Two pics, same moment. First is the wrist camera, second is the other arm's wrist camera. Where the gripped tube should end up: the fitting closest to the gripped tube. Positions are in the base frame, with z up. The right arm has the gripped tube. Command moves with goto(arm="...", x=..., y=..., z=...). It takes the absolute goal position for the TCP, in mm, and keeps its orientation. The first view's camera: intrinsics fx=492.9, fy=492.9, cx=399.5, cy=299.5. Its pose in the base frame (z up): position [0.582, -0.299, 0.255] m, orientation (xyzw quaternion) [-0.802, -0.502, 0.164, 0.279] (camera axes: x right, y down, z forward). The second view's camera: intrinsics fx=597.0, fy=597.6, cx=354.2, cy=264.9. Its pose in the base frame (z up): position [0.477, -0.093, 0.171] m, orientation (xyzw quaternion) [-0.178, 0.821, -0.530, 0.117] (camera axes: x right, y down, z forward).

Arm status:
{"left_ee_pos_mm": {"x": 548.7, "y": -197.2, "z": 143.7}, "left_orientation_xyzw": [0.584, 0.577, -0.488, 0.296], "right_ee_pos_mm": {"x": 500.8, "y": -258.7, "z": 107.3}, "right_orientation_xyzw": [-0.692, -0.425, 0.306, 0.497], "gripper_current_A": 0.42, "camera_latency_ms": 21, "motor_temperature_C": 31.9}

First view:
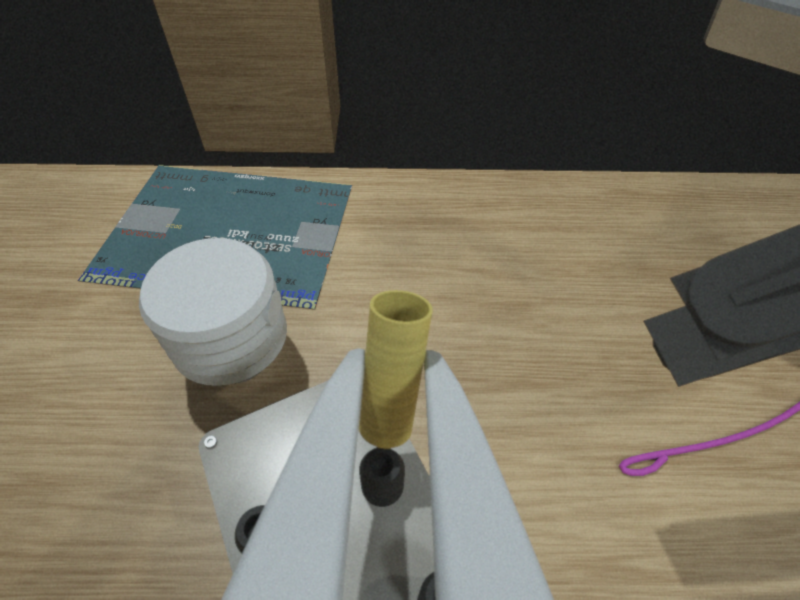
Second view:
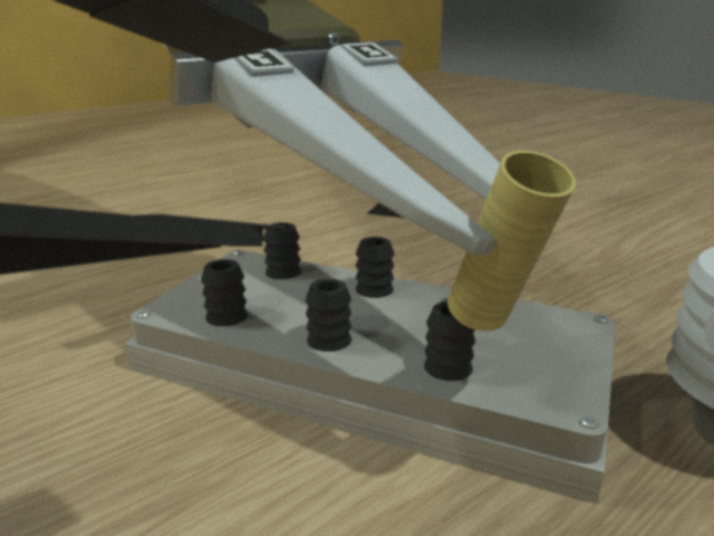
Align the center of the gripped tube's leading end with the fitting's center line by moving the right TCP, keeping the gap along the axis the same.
goto(arm="right", x=510.8, y=-264.8, z=107.3)
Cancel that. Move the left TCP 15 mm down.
goto(arm="left", x=548.7, y=-197.2, z=128.7)
